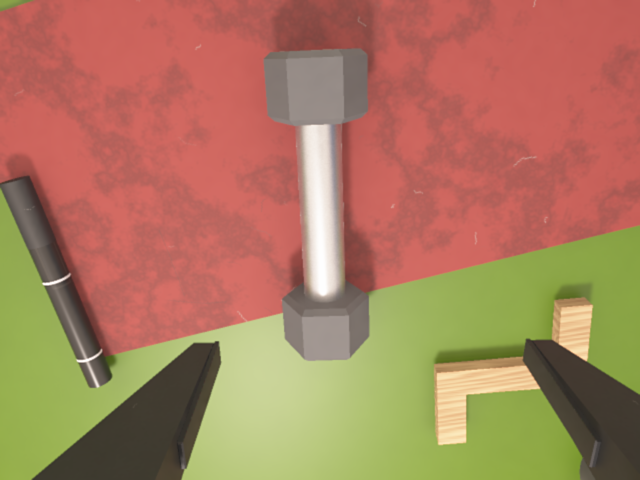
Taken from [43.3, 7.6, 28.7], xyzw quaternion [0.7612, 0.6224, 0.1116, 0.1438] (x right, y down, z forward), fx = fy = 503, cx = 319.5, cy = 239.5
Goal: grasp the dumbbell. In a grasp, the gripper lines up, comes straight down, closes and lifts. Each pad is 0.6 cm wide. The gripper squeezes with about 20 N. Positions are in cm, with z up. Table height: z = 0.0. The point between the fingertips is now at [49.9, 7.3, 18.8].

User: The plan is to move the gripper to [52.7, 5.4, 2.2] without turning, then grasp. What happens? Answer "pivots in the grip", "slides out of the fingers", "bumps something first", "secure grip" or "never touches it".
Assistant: secure grip

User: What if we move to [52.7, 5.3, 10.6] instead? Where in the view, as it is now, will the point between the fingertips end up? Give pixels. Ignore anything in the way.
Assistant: [315, 302]

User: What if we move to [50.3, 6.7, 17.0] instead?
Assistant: [344, 330]

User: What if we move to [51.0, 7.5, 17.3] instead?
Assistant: [378, 351]

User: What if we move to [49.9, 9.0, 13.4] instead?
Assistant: [406, 249]

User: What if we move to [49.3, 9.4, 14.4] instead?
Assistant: [424, 243]

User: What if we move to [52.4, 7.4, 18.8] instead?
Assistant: [389, 434]

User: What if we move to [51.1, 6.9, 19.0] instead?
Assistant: [361, 400]

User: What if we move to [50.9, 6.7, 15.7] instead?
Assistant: [348, 325]
